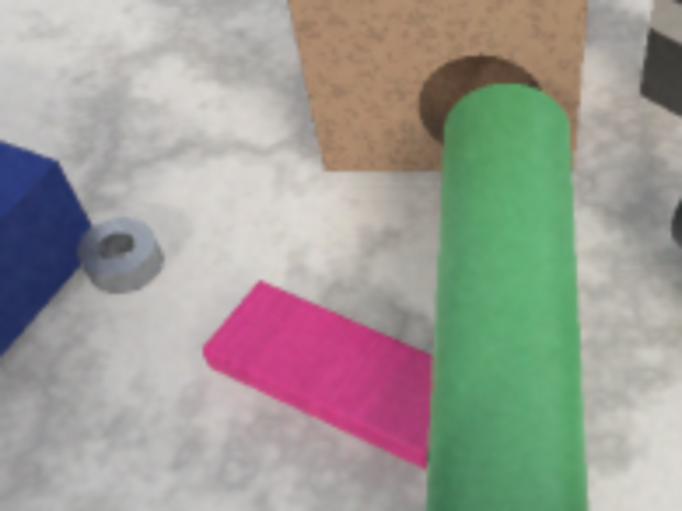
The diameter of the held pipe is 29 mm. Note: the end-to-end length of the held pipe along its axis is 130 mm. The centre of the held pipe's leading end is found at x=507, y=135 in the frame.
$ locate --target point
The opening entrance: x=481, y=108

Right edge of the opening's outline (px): x=545, y=109
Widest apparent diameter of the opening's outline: 127 px
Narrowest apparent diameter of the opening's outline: 101 px
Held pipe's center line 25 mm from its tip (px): x=507, y=215
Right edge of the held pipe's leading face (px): x=569, y=136
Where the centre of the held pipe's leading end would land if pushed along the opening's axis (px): x=507, y=109
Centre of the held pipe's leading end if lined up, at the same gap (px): x=481, y=134
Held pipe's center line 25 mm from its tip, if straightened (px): x=507, y=215

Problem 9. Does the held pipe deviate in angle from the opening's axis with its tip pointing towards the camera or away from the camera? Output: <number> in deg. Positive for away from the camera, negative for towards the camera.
0

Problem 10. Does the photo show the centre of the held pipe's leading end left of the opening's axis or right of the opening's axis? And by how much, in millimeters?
5.9 mm right
